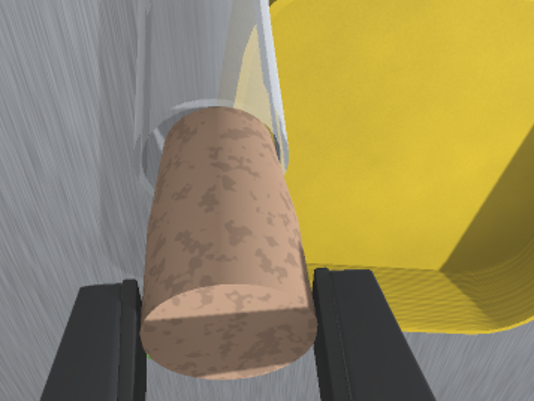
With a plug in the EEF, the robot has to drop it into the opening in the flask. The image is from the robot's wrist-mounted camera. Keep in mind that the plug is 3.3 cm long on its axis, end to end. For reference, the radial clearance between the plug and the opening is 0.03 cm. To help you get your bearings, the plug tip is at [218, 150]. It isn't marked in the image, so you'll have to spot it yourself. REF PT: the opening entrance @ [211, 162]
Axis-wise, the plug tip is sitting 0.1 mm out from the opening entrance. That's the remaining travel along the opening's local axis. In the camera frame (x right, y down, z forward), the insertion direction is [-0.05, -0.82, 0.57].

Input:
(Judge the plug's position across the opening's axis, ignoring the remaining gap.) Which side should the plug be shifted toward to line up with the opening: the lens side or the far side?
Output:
the far side
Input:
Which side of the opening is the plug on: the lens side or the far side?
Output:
the lens side
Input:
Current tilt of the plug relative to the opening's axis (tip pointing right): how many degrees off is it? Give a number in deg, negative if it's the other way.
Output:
0
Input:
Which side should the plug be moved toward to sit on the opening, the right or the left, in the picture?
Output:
left
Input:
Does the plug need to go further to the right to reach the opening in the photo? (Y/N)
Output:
N
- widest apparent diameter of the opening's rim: 139 px
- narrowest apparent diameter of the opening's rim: 103 px
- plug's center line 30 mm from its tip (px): [228, 316]
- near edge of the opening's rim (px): [208, 106]
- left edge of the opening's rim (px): [142, 165]
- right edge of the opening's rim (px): [280, 158]
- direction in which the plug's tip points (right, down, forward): [-0.05, -0.82, 0.57]
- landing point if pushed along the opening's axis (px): [218, 149]
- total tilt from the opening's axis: 0°
